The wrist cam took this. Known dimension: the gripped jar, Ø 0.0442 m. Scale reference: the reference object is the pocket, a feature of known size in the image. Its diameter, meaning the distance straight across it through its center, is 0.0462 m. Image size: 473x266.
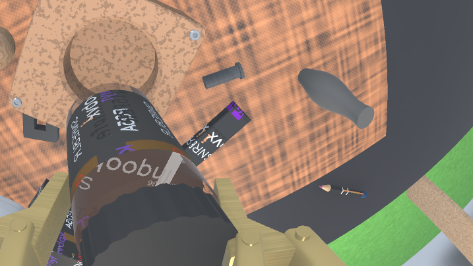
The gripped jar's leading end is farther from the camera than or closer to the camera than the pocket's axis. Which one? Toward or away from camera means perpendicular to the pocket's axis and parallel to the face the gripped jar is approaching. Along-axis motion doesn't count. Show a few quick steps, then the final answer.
Leading end at [111, 123], pocket at [110, 68]
Gap along the axis ≈ 5.6 mm
Pushed straight in, it lands at [111, 118]
Its miss has a component of 49.3 px farther from the camera
Scale that way ≈ 1.87 px/mm
Offset = 49.3 / 1.87 = 26.4 mm
Final answer: Farther
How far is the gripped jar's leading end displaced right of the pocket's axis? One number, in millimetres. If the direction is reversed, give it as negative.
4.3
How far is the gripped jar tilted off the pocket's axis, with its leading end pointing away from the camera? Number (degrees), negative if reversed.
3
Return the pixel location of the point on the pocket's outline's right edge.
[157, 75]
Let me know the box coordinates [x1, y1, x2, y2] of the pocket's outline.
[62, 19, 158, 111]
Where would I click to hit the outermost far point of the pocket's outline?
[104, 111]
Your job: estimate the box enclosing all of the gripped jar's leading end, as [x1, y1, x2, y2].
[70, 85, 150, 157]
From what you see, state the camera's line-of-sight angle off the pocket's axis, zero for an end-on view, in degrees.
19 degrees
